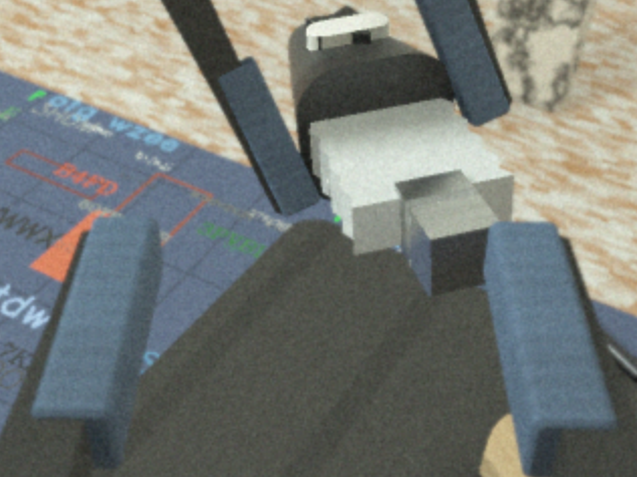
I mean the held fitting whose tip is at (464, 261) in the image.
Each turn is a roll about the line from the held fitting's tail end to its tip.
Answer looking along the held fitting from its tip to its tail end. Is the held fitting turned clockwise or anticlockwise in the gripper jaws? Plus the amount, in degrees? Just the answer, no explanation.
17° clockwise
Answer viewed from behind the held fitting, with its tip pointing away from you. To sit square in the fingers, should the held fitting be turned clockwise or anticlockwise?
clockwise
